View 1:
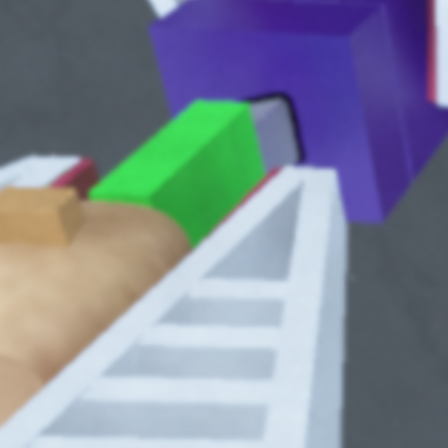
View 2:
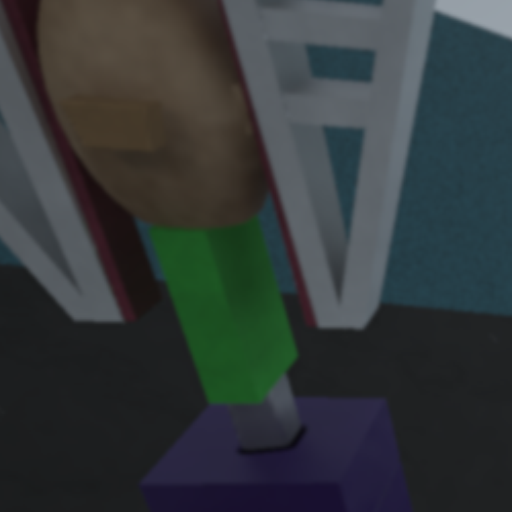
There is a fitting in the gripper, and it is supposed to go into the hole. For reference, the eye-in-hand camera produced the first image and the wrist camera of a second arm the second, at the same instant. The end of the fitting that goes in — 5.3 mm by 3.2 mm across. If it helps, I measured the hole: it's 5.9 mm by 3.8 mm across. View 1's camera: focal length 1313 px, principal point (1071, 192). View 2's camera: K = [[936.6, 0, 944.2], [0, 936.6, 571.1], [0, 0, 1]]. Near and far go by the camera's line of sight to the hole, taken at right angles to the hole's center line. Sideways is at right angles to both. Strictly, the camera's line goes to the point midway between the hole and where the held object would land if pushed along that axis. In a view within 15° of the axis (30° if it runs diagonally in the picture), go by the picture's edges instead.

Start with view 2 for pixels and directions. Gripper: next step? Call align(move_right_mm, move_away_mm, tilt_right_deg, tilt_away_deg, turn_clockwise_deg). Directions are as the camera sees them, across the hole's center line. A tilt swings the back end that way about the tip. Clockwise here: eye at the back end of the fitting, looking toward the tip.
align(0.0, 0.0, 0, 0, 0)
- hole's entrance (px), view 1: (271, 128)
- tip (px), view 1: (270, 129)
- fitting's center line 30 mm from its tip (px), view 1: (21, 374)
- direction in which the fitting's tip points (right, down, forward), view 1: [-0.08, -0.49, 0.87]
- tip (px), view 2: (274, 435)
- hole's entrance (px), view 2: (274, 437)
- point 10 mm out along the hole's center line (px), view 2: (238, 322)
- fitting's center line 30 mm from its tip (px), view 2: (144, 27)
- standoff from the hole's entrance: 0.2 mm
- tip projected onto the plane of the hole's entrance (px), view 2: (274, 437)
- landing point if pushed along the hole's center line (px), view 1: (271, 128)
